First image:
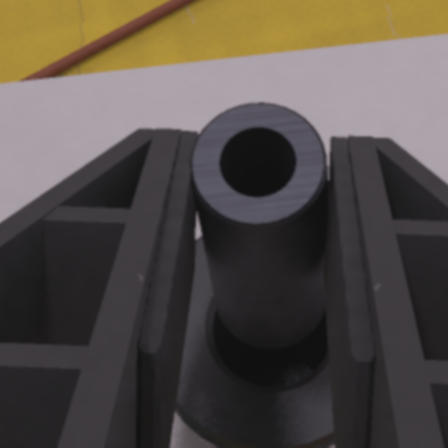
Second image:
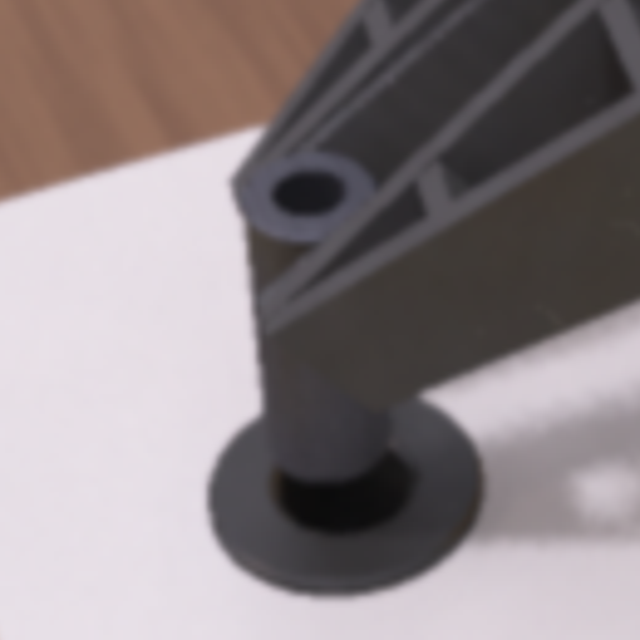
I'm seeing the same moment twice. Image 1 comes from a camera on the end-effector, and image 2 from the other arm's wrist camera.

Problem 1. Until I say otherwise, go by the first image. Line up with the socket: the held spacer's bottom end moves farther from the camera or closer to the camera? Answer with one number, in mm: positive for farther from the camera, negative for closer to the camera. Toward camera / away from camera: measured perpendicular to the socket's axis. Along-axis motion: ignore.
-0.7
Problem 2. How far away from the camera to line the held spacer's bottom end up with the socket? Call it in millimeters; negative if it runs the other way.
-0.7
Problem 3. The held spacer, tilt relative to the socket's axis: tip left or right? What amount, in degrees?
Right, 1°
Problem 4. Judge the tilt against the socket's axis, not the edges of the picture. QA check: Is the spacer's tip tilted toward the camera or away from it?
The tip is tilted 2° away from the camera.
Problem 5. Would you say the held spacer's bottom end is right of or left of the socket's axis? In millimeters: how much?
Right, 0.1 mm
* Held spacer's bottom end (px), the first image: (271, 291)
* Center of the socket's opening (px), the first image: (272, 324)
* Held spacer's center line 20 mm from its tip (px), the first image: (260, 185)
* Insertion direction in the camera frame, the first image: [0.04, 0.64, 0.77]
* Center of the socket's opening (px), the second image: (344, 479)
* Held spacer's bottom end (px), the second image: (328, 435)
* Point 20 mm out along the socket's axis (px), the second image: (318, 284)
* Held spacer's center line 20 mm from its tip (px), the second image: (312, 233)
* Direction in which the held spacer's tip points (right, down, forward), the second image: [-0.04, 0.61, 0.79]
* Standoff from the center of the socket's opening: 4.9 mm
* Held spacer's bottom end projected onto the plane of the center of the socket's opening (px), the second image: (334, 481)
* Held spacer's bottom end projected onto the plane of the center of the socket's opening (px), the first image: (272, 315)
